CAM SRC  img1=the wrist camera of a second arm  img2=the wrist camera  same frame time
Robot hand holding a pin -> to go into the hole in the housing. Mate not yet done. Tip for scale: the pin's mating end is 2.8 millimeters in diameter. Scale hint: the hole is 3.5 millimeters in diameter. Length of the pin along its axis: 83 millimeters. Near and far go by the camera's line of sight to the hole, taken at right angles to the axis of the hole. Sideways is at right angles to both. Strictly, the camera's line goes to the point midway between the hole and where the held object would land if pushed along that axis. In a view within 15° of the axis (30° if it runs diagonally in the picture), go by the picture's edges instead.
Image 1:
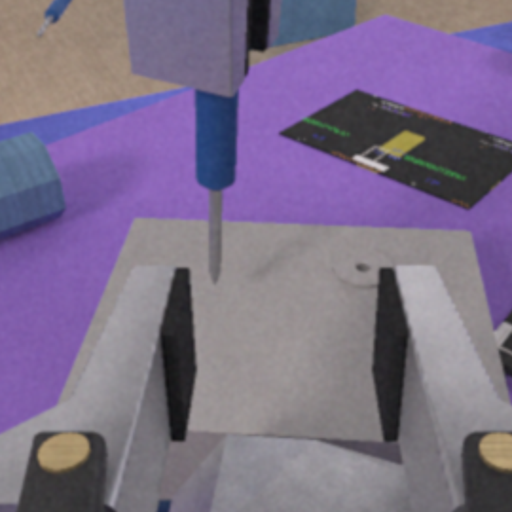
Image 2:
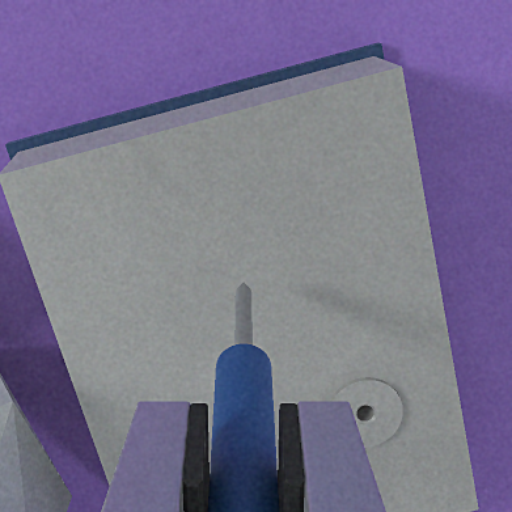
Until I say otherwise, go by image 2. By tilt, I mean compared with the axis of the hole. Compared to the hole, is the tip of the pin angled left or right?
Right.
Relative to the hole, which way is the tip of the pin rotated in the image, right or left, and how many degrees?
Right, 6 degrees
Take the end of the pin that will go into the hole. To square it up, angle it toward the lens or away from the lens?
Away from the lens
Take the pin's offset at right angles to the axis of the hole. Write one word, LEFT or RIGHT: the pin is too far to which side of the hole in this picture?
LEFT
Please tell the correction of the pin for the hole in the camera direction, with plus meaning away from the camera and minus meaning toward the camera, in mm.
+36 mm
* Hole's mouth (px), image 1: [363, 266]
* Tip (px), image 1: [214, 284]
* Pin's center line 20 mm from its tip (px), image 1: [215, 218]
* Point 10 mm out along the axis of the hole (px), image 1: [365, 233]
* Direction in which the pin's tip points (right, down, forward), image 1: [-0.07, 0.75, 0.66]
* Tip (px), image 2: [243, 283]
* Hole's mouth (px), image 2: [365, 414]
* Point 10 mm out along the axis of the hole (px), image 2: [376, 438]
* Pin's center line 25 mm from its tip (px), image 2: [243, 349]
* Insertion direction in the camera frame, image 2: [-0.08, -0.38, 0.92]
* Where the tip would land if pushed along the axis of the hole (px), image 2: [241, 273]
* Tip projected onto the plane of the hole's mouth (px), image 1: [216, 303]
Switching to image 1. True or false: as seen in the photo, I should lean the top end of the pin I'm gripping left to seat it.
True
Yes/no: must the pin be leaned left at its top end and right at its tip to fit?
yes
